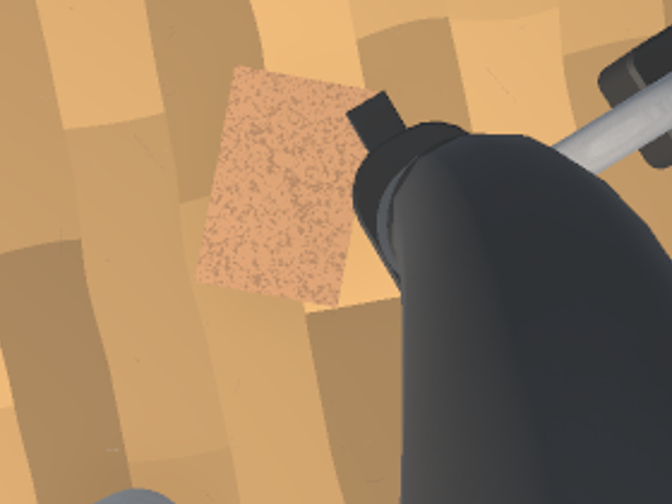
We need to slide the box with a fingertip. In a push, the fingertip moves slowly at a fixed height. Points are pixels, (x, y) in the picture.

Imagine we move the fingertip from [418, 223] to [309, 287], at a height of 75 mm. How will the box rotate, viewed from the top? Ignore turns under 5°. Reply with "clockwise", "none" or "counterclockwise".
clockwise
